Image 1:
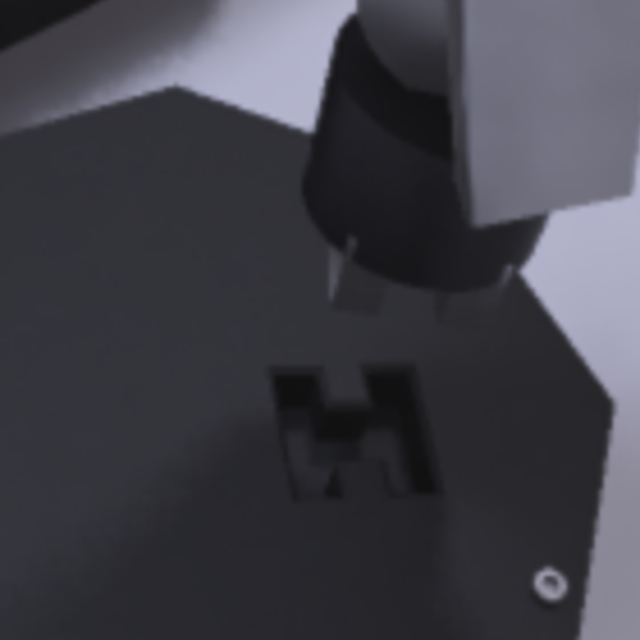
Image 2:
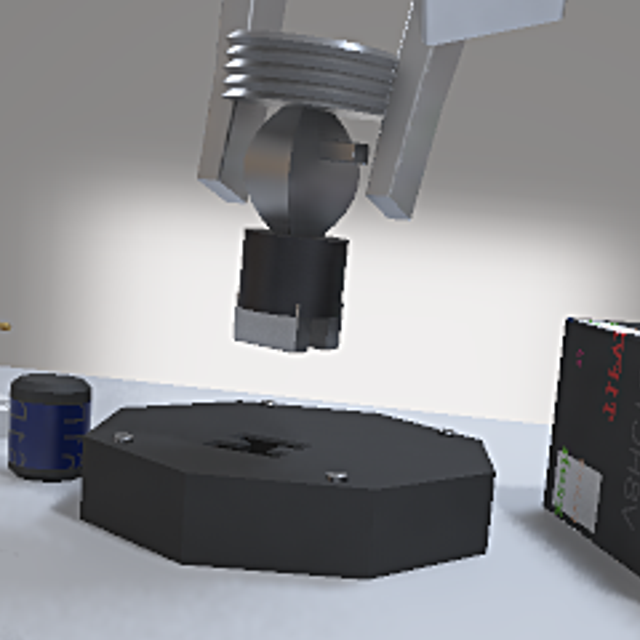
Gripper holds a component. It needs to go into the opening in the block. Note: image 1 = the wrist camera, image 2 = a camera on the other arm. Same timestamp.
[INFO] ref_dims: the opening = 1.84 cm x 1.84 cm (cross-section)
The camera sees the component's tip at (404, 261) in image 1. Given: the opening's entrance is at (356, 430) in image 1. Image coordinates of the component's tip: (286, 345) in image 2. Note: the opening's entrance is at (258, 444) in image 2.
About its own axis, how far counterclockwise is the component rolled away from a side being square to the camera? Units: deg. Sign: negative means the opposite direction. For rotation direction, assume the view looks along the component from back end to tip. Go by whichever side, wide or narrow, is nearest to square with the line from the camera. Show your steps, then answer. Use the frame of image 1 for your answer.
Across its tip, its midline runs from (331, 249) to (475, 272)
Square to the camera, that would run from (334, 233) to (473, 288)
So it's rolled about 17° counterclockwise
Final answer: 17
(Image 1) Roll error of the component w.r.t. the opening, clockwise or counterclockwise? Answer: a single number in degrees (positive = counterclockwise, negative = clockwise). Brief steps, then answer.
Across its tip, its midline runs from (331, 249) to (475, 272)
Matched to the opening, that would run from (332, 259) to (473, 262)
So it's rolled about 10° clockwise
Final answer: -10
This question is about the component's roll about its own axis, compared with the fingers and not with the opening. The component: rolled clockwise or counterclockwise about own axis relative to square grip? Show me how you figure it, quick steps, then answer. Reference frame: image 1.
Across its tip, its midline runs from (331, 249) to (475, 272)
Square in the fingers, that would run from (332, 259) to (473, 262)
So it's rolled about 10° clockwise
Final answer: Clockwise
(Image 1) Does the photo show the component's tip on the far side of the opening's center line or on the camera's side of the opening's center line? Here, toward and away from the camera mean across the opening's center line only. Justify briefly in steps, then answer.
Image 1: tip at (404, 261), opening at (356, 430)
Image 2: tip at (286, 345), opening at (258, 444)
Let g be the gap along the axis, d the offset away from image 1's camera, and s the offset to the right in image 1
s ≈ -1.3 mm
In image 1 it looks 19.9 mm out along the axis: 0.58 g + 0.81 d = 19.9
In image 2 it looks 23.9 mm out along the axis: 0.98 g - 0.16 d - 0.12 s = 23.9
Solving: g = 25.3 mm, d = 6.5 mm
Final answer: Far side
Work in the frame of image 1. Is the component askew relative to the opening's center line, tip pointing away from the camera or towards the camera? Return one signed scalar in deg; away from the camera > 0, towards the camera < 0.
-2
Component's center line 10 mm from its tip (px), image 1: (426, 197)
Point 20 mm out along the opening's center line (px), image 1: (390, 335)
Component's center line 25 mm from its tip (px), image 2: (296, 238)
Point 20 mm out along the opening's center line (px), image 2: (264, 363)
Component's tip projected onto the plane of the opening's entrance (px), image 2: (278, 449)
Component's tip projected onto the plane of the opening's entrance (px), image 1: (359, 388)
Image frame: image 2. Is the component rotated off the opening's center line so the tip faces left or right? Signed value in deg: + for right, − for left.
-1
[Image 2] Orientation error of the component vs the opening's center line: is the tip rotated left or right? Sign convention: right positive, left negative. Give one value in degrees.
-1
